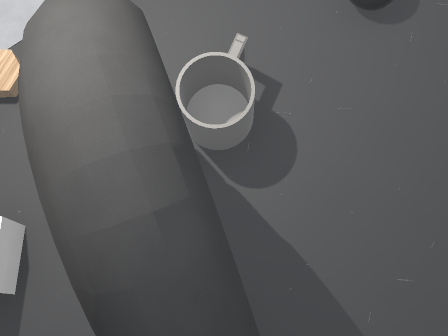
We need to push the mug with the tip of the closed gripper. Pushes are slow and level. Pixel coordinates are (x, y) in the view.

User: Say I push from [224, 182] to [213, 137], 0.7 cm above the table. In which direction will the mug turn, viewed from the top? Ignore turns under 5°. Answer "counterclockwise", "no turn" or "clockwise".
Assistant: clockwise
